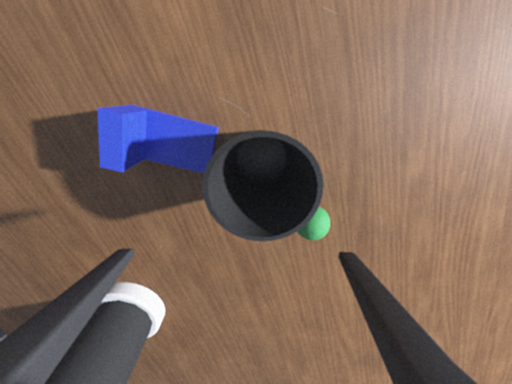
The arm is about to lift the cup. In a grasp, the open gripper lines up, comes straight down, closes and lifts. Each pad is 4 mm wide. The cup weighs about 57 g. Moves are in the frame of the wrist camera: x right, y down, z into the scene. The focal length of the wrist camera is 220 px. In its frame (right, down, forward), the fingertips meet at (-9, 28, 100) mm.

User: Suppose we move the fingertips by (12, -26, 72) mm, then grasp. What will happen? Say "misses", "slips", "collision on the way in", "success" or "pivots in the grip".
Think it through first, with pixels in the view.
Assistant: Open fingertips: (200, 193) and (319, 194)
Their height above the table: 51 mm
Way in: clear.
The fingers overlap it by 28 mm from their tips.
Width at the pads: 72 mm
Once gripped, the pads press on it about 5° from head-on.
Weight: about 57 g
Center of mass: (262, 170), 14 mm horizontally from the middle of where it's gripped
The pads can hold that.
Answer: success
